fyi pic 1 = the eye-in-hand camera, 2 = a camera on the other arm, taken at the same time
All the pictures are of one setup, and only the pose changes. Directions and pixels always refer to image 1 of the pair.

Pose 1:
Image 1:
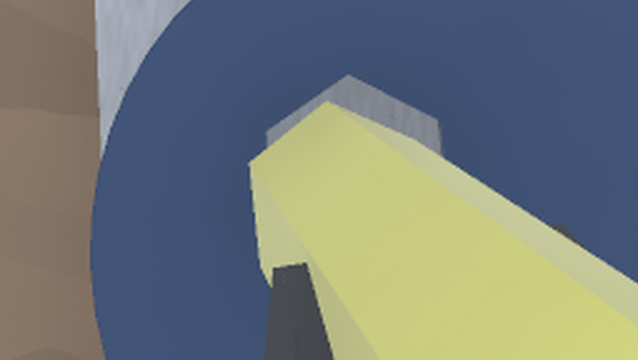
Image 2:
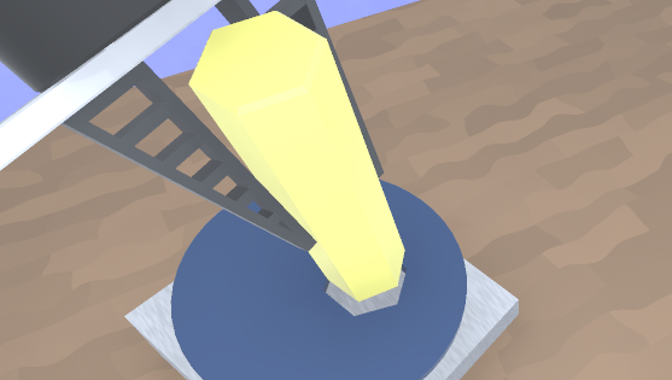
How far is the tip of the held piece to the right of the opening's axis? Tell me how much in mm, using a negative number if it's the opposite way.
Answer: -3.4
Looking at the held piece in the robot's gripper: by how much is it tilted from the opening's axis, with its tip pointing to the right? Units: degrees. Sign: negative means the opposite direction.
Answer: -11
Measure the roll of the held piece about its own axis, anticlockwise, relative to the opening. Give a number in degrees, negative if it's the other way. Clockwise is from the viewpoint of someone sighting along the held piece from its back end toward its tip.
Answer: 2
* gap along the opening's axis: 2.7 mm

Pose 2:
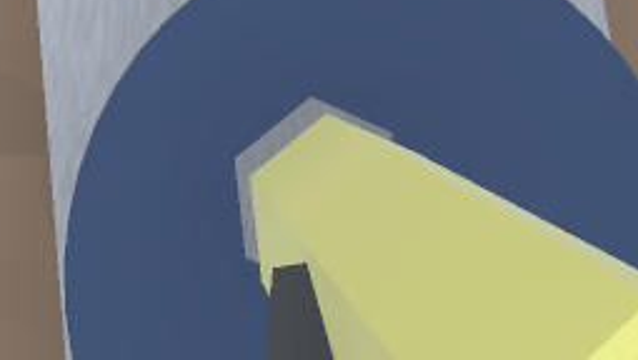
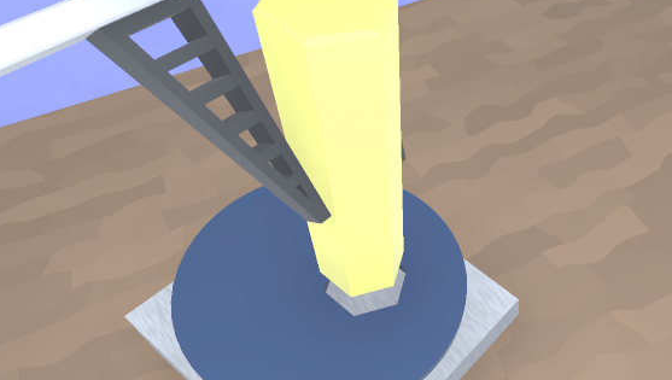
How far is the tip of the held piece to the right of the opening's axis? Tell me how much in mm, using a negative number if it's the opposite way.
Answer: 0.1
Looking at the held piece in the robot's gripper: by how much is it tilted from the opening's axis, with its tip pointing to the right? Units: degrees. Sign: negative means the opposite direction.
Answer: 0
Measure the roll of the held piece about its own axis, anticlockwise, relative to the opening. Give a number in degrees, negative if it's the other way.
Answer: 0
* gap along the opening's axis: 10.9 mm
